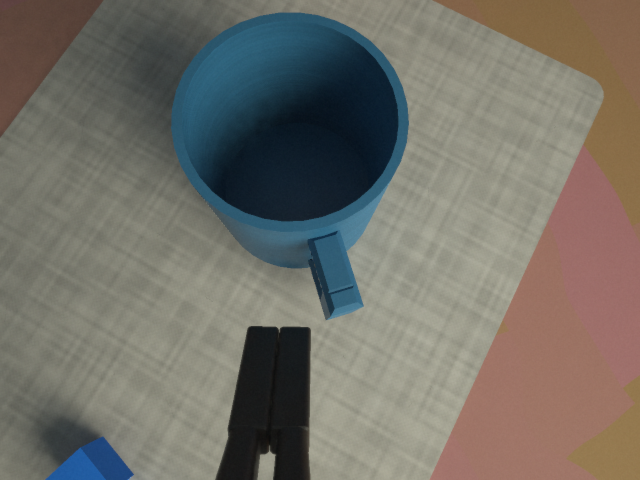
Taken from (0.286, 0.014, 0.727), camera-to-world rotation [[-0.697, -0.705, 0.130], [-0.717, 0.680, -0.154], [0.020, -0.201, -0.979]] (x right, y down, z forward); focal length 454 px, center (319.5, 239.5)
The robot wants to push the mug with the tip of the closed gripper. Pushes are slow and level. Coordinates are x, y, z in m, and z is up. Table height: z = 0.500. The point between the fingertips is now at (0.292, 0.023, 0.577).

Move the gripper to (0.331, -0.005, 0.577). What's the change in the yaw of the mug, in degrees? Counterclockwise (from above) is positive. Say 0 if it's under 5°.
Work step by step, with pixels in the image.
The push goes from (279, 338) to (259, 197).
In the image, it goes mostly up.
The center of mass is at (299, 179). Projected to the push's height, it's at (296, 141).
The push's line passes left of the center of mass.
Pushing up, left of the center of mass, turns it clockwise.
Answer: -7

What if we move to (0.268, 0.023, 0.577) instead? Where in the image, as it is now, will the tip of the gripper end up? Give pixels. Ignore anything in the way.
(330, 393)
